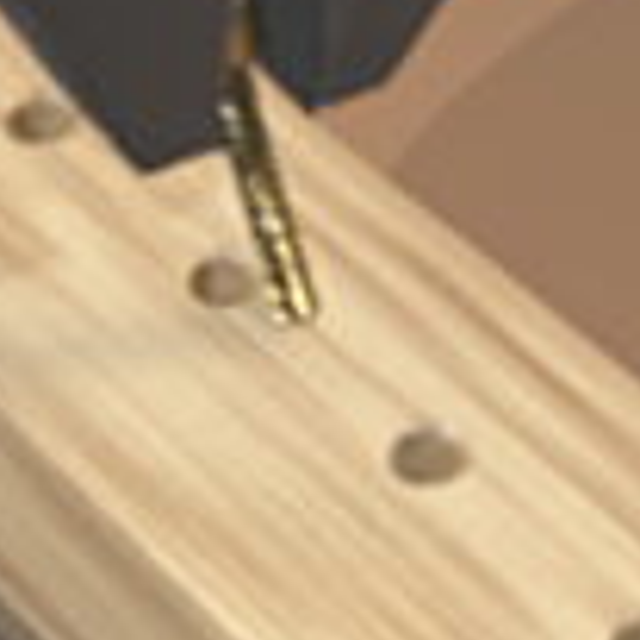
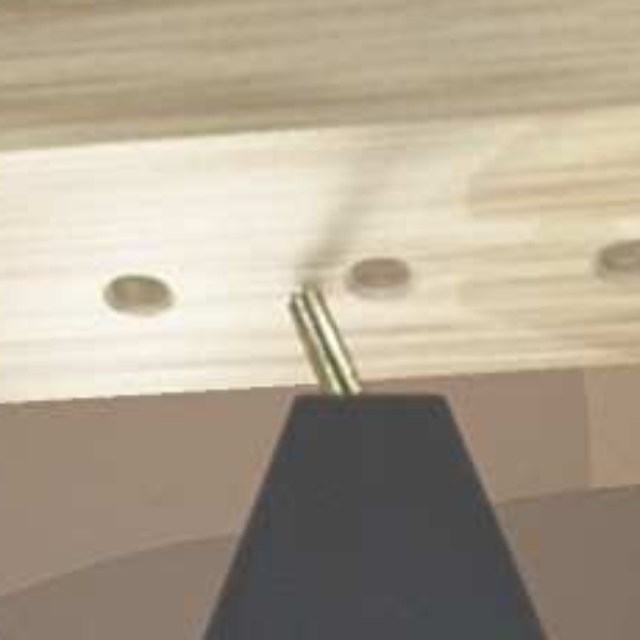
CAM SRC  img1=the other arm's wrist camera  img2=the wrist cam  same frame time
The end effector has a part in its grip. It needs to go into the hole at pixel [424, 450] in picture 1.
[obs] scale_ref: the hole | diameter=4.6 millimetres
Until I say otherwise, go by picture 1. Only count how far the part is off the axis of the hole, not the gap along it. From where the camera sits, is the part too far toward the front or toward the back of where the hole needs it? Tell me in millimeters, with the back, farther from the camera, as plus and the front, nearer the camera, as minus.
+9.9 mm

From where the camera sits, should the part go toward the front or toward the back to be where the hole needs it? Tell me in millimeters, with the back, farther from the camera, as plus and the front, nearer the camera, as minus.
-9.9 mm

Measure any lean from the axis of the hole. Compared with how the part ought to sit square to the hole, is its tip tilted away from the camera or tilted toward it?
Toward it

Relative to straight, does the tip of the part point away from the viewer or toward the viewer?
toward

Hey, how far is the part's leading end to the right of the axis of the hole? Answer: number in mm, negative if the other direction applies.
-8.4
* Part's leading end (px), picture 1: (299, 315)
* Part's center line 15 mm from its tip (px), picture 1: (232, 95)
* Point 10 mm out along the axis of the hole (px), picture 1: (439, 326)
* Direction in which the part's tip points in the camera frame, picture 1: [0.22, 0.72, 0.66]
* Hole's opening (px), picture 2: (139, 296)
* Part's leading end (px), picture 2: (303, 299)
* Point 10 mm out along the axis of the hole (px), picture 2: (126, 407)
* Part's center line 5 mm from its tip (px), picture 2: (323, 345)
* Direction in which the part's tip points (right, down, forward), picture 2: [-0.33, -0.62, 0.72]
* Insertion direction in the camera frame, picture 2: [0.00, -0.76, 0.65]
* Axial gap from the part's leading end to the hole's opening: 0.6 mm
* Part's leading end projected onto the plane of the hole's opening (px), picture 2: (303, 292)
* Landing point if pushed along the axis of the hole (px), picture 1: (298, 322)

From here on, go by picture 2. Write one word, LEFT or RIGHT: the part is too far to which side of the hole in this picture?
RIGHT

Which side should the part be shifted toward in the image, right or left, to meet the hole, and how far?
Left, 12.8 mm
